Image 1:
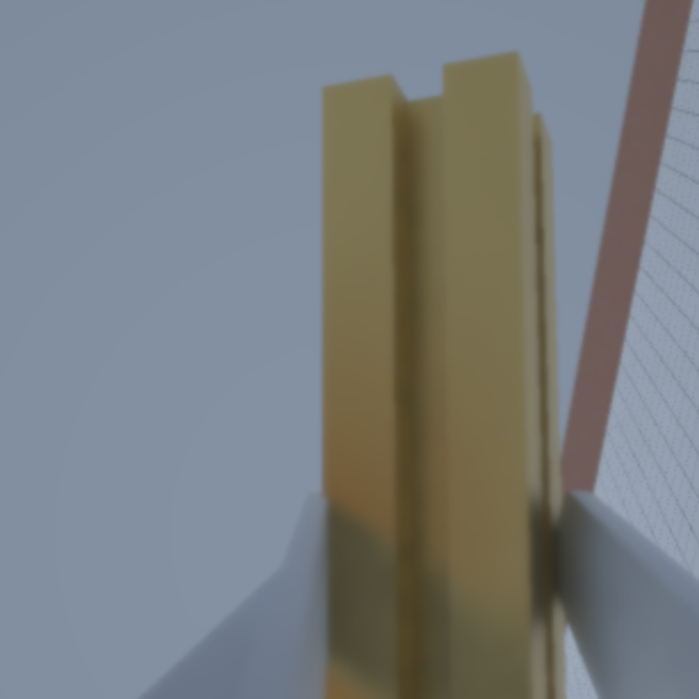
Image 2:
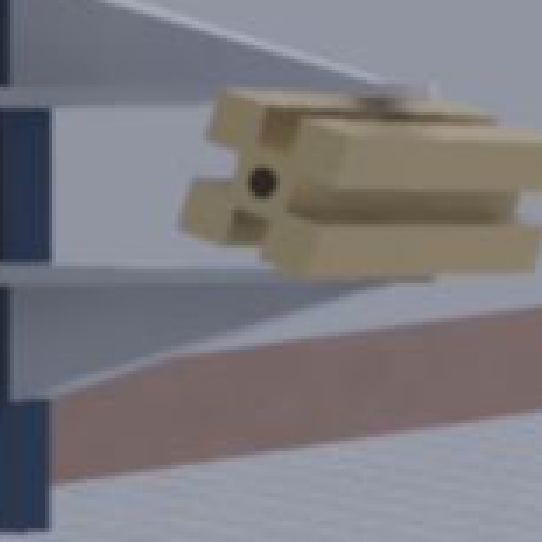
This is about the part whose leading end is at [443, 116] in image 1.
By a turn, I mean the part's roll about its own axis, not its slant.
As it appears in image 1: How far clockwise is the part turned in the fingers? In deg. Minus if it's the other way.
-19

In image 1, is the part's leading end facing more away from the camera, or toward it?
Away

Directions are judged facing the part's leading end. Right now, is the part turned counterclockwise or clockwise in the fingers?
Clockwise

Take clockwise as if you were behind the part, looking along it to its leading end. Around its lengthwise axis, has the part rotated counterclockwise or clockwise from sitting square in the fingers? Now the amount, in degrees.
Counterclockwise, 19°
